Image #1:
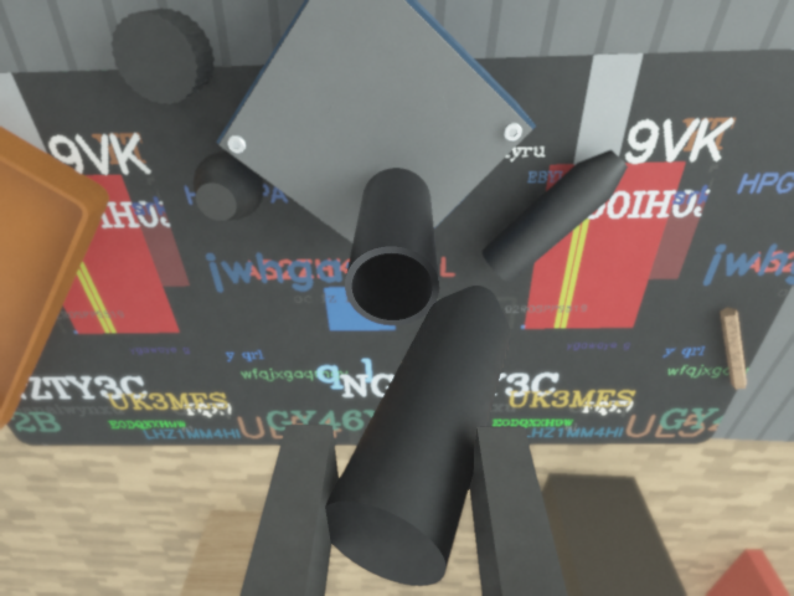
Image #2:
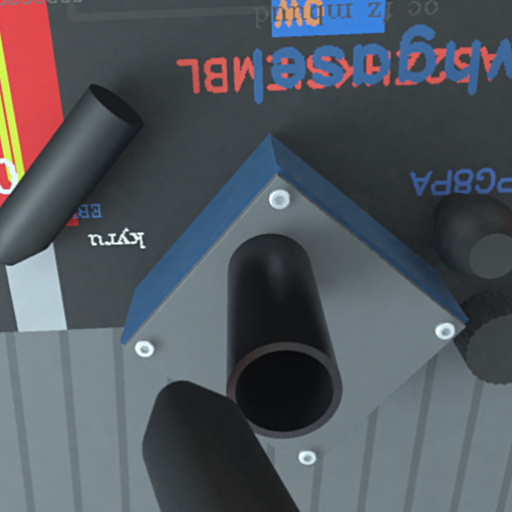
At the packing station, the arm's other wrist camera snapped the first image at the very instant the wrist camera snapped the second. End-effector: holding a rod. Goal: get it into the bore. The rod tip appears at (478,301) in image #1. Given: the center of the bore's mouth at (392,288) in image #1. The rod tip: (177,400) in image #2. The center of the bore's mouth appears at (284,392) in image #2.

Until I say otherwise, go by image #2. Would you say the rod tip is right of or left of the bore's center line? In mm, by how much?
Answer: 26 mm left
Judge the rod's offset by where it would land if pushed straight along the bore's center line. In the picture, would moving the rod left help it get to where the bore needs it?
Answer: No
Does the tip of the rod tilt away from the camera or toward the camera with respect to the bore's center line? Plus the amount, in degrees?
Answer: 1° away
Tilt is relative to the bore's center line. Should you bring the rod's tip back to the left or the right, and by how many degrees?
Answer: The right, 19°
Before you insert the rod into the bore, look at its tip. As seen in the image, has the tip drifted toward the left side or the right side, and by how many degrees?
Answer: The left side, 19 degrees
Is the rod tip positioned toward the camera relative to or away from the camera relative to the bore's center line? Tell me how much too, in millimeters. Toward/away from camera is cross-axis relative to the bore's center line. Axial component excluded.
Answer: 1 mm toward
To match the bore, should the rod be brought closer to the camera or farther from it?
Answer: Farther
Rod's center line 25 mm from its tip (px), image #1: (457,355)
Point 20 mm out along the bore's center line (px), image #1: (389,329)
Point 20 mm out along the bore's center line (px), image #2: (291,448)
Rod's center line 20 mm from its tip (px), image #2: (202,455)
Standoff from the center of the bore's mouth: 5 mm
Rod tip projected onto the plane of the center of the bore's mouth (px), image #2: (179,389)
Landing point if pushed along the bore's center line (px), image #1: (476,293)
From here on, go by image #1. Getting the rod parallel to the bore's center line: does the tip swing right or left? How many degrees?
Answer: 19° left
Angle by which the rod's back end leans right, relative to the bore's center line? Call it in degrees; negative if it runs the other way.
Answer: -19
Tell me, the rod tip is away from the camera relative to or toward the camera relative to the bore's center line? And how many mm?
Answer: 4 mm away
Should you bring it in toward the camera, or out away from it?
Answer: In toward the camera
